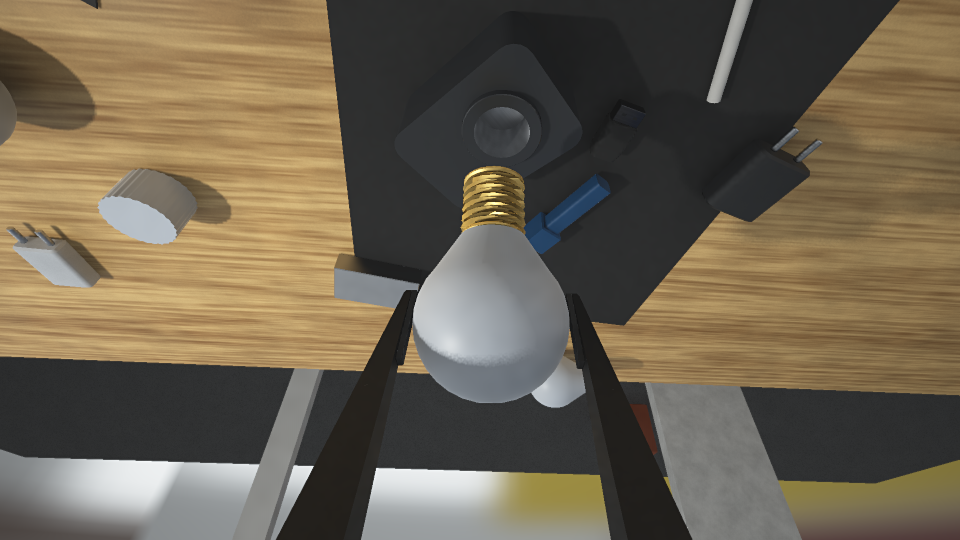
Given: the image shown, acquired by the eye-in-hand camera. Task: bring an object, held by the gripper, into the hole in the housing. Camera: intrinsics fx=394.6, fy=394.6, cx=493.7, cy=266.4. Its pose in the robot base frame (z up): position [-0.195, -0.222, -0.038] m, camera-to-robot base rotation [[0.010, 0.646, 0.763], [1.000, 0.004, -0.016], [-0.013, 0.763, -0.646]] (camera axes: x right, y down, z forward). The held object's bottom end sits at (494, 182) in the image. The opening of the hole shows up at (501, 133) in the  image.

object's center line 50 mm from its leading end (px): (491, 297)
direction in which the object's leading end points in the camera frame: [0.02, -0.94, 0.34]
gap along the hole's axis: 3.66 cm
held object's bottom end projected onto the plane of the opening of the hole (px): (495, 134)
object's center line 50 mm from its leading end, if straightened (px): (492, 275)

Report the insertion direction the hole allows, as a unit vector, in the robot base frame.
[0.00, 0.00, -1.00]

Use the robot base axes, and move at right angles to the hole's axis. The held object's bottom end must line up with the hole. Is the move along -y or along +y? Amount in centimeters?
+y, 0.32 cm

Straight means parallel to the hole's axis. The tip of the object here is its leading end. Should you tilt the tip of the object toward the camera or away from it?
away

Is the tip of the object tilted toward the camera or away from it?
toward

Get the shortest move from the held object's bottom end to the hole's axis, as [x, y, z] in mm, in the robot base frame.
[-0.2, 3.2, 0.0]
